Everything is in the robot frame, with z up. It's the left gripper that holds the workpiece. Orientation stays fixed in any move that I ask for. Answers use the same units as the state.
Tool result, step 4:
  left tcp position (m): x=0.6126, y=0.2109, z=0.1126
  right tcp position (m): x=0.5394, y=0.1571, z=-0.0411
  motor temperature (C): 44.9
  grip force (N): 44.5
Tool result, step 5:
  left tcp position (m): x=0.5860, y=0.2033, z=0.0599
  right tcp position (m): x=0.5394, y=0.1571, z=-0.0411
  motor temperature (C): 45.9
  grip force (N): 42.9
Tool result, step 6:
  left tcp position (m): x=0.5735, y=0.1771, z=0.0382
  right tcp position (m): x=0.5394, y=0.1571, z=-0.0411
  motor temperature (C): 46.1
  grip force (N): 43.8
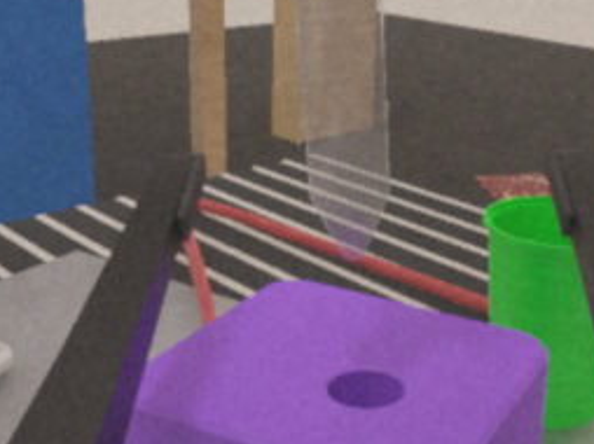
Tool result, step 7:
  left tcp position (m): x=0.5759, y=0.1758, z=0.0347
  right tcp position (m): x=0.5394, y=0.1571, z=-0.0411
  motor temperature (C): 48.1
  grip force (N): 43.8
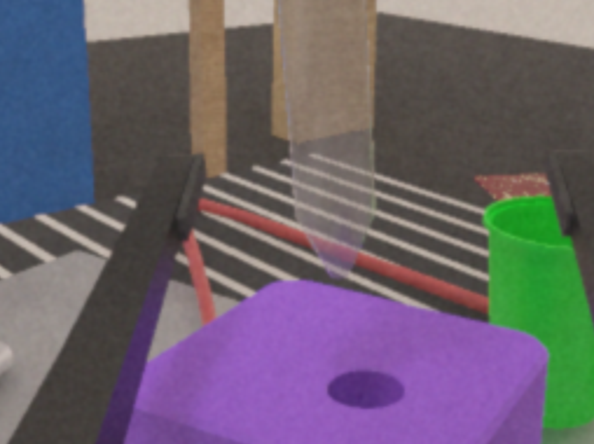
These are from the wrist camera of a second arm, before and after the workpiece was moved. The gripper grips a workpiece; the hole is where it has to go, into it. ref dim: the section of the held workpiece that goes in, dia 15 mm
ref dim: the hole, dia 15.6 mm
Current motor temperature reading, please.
48.1 C
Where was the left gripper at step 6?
x=0.5735, y=0.1771, z=0.0382
